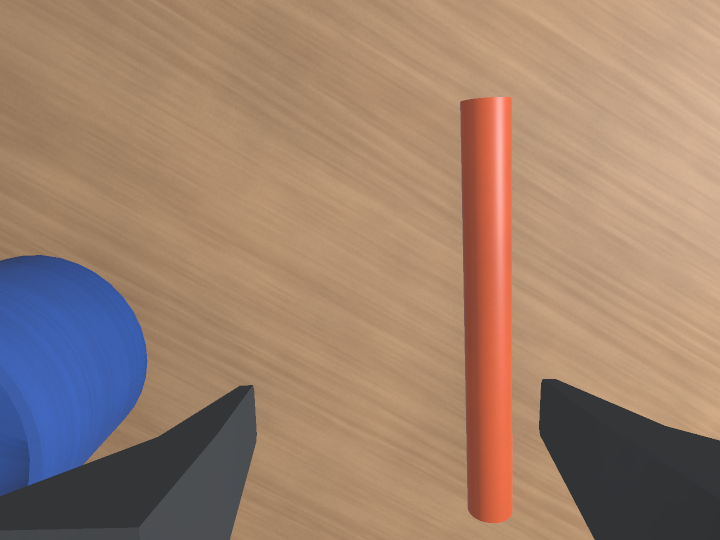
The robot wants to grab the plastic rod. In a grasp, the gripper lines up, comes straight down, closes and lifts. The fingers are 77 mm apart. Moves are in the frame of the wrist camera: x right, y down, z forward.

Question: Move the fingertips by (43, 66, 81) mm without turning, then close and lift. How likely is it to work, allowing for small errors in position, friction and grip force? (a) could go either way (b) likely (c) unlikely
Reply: b

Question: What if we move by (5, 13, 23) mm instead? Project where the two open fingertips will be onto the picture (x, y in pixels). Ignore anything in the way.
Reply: (283, 435) and (530, 429)
